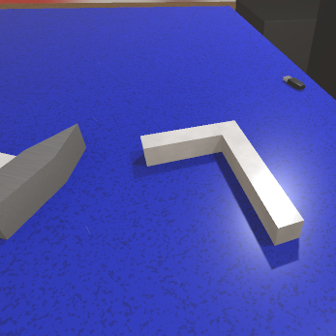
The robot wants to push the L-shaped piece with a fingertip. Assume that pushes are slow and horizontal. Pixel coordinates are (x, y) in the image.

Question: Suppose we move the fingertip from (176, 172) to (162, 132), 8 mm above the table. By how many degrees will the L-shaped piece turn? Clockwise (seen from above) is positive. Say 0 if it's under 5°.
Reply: 26
